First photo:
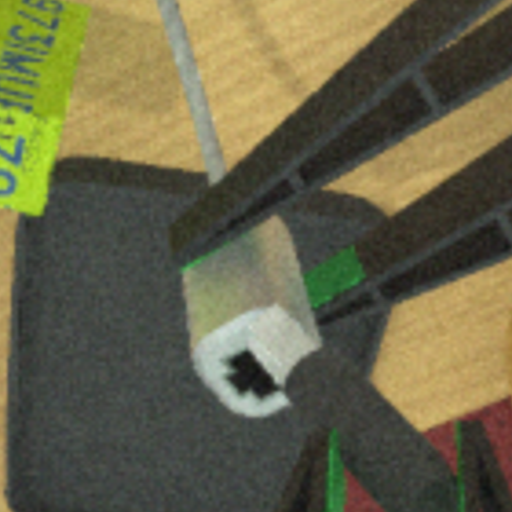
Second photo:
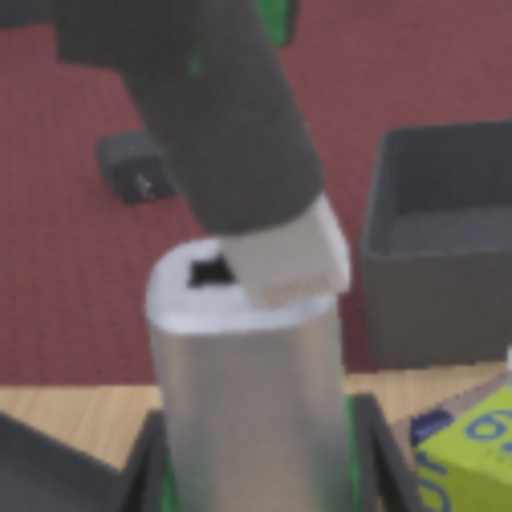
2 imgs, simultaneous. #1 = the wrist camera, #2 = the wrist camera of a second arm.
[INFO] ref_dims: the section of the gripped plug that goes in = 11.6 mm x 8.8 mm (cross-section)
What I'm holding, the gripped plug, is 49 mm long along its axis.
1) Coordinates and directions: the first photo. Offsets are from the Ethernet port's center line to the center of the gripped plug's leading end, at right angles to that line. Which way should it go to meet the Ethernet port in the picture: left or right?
Left
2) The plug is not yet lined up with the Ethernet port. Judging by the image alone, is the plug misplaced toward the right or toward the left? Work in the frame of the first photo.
Toward the right
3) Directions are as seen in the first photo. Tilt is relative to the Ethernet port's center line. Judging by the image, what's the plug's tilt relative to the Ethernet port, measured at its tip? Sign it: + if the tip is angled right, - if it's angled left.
-21°
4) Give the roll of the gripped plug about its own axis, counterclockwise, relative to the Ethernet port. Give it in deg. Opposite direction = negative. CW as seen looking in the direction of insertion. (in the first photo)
-3
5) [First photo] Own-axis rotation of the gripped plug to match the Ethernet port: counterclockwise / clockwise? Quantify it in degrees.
counterclockwise, 3 degrees
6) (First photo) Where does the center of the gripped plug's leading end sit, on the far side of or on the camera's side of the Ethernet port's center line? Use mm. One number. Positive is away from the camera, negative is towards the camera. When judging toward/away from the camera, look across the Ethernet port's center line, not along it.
-11
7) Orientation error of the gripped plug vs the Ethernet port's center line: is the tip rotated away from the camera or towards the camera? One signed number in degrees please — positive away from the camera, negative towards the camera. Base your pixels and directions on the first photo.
-6
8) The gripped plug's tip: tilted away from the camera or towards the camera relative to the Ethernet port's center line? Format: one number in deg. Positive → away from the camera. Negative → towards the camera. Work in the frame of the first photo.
-6
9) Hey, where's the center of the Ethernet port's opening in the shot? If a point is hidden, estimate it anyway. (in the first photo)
(259, 372)
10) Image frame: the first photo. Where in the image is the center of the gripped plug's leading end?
(274, 331)
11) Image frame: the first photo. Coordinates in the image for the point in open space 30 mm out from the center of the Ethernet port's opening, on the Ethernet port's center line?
(282, 482)
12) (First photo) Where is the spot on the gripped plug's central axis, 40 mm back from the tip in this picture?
(400, 470)
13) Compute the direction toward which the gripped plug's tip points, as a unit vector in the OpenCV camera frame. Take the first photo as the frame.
[-0.58, -0.38, 0.72]
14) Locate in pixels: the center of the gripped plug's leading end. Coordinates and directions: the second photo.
(301, 281)
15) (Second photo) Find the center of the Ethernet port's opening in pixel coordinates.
(236, 270)
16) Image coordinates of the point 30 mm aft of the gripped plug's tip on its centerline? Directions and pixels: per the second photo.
(212, 94)
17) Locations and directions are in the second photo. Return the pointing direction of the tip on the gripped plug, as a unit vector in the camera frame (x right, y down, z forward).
[0.30, 0.78, 0.55]
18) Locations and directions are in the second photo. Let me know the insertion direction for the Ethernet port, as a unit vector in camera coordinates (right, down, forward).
[0.08, 0.95, 0.30]
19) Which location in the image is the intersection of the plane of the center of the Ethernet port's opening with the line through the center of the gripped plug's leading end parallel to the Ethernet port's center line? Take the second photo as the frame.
(303, 299)
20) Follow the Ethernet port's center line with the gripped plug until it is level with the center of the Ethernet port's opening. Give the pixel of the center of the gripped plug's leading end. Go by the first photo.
(272, 322)
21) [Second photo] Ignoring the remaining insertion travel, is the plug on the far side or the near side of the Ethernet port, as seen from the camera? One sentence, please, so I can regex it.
It is on the near side.
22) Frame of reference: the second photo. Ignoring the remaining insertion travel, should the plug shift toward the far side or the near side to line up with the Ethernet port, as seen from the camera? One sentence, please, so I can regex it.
It should shift toward the far side.
